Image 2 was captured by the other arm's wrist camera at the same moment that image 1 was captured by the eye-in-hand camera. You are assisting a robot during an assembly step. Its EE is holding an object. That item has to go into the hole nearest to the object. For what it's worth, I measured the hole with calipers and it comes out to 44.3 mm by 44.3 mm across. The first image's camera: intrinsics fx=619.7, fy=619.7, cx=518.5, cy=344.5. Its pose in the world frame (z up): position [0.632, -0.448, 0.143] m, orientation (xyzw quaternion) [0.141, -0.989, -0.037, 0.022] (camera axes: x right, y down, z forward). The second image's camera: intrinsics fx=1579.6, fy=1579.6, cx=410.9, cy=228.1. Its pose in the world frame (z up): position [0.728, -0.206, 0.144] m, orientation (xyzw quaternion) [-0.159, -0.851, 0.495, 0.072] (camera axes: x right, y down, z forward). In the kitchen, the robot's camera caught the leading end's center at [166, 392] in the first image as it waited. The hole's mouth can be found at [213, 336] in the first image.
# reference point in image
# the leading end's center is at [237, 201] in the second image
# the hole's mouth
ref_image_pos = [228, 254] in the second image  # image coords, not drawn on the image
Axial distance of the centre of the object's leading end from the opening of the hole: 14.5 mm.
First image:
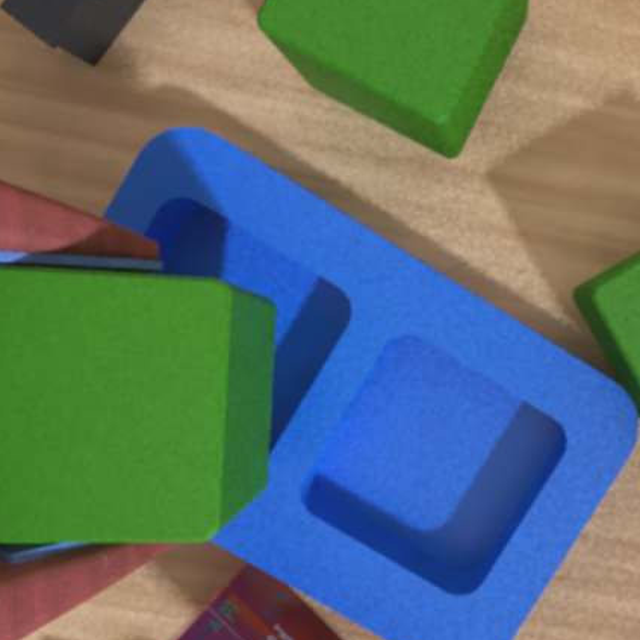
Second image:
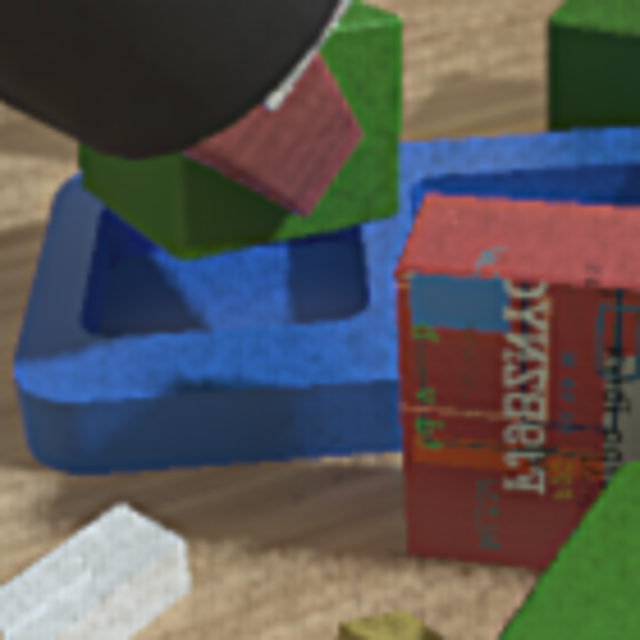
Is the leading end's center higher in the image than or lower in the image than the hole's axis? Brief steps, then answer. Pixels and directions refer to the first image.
Leading end at [166, 392], hole at [213, 336]
Gap along the axis ≈ 14.5 mm
Pushed straight in, it lands at [204, 381]
Its miss has a component of 42.1 px down in the image
Scale that way ≈ 4.86 px/mm
Offset = 42.1 / 4.86 = 8.7 mm
Answer: Lower
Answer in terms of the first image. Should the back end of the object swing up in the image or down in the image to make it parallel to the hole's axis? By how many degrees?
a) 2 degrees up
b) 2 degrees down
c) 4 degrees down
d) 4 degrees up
c
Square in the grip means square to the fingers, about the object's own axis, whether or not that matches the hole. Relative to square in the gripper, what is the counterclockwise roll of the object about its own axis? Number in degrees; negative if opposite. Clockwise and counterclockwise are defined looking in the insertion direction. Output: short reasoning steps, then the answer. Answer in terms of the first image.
Across its leading end, its midline runs from [161, 490] to [172, 295]
Square in the fingers, that would run from [173, 489] to [160, 295]
So it's rolled about 7° clockwise
Answer: -7
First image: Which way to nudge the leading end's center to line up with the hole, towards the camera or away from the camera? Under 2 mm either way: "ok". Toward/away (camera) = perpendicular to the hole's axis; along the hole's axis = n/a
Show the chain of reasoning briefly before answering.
The first image: leading end at [166, 392], hole at [213, 336]
The second image: leading end at [237, 201], hole at [228, 254]
Let g be the gap along the axis, d the offset away from the first image's camera, and s the offset downward in the first image
s ≈ 8.7 mm
In the first image it looks 9.3 mm out along the axis: 0.42 g + 0.91 d - 0.07 s = 9.3
In the second image it looks 7.8 mm out along the axis: 0.86 g - 0.32 d - 0.39 s = 7.8
Solving: g = 14.6 mm, d = 4.2 mm
Answer: Towards
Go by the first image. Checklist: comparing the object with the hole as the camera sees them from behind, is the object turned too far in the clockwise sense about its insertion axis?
No
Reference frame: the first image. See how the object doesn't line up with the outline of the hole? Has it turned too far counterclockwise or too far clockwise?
counterclockwise
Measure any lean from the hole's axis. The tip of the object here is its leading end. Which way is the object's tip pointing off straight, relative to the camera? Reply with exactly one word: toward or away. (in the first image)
away
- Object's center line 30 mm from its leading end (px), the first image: [79, 406]
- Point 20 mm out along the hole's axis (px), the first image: [161, 343]
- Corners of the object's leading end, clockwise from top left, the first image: [65, 289], [274, 301], [264, 491], [53, 489]
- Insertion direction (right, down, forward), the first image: [-0.03, -0.08, 1.00]
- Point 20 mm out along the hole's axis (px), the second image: [216, 143]
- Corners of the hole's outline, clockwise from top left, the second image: [102, 197], [358, 180], [372, 319], [75, 340]
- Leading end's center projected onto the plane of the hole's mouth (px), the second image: [245, 282]
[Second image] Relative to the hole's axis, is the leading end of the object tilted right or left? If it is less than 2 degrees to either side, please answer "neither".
Left
